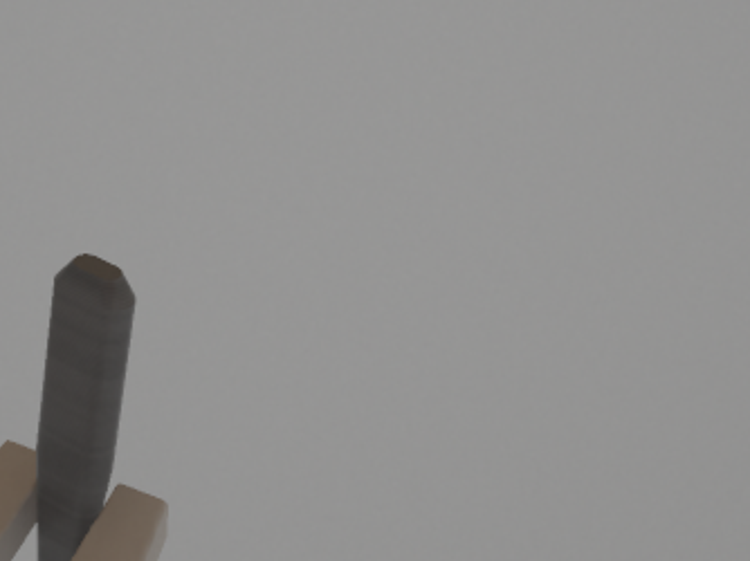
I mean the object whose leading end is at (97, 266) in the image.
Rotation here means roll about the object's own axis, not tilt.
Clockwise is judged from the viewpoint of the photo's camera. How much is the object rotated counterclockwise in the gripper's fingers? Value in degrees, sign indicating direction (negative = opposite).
-9.8

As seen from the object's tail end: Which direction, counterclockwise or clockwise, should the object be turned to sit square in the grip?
Clockwise
